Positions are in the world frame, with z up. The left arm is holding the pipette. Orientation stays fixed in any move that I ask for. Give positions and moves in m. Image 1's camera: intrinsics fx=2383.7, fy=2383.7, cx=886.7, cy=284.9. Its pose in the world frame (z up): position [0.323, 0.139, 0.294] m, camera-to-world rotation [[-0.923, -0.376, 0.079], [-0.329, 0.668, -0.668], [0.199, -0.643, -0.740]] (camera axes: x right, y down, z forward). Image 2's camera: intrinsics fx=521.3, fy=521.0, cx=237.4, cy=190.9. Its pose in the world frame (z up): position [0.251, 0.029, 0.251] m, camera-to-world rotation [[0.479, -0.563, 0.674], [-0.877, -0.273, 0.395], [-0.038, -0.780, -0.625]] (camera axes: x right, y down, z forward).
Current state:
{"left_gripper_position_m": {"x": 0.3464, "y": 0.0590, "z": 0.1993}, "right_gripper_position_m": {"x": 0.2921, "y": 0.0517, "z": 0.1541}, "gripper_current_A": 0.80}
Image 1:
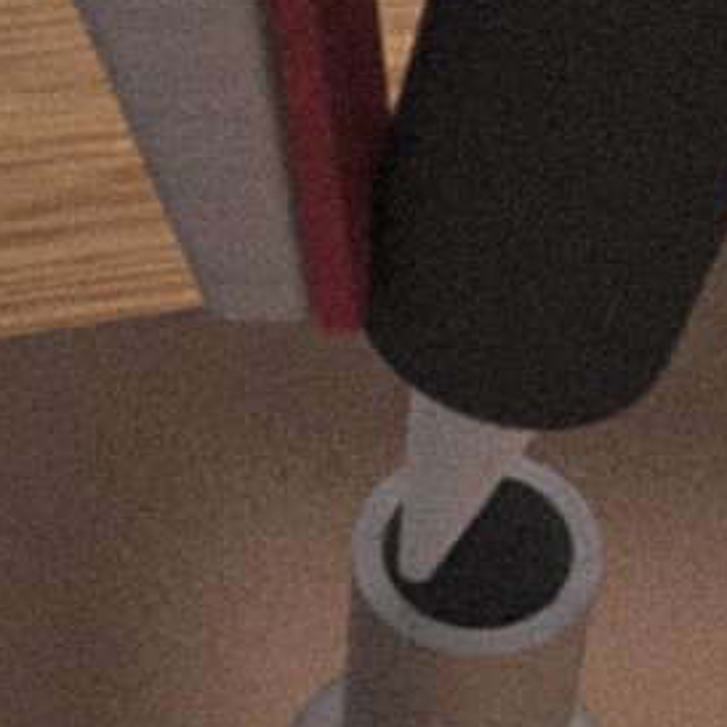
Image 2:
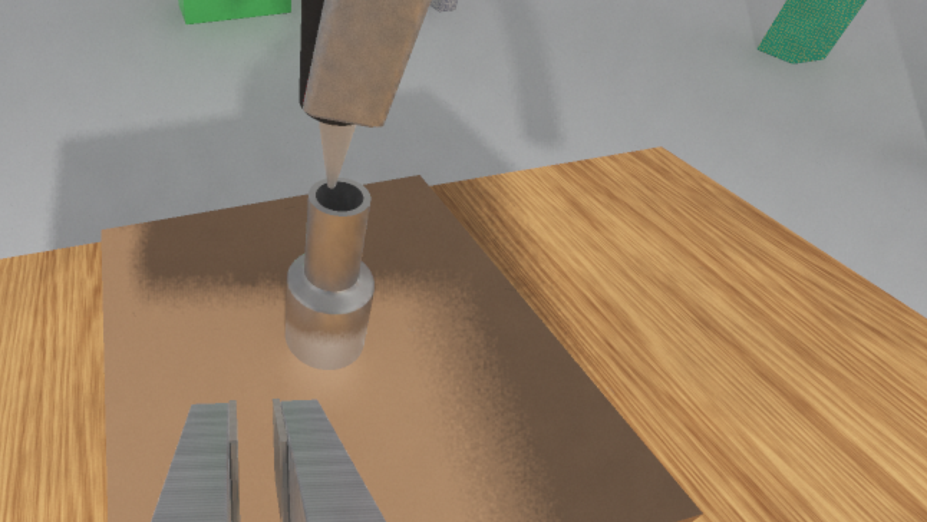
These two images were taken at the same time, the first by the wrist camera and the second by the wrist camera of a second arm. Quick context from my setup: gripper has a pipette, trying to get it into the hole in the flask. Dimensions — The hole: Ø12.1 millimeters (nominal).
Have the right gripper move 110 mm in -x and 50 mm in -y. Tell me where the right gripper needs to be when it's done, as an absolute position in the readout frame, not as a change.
{"x": 0.1821, "y": 0.0017, "z": 0.1541}
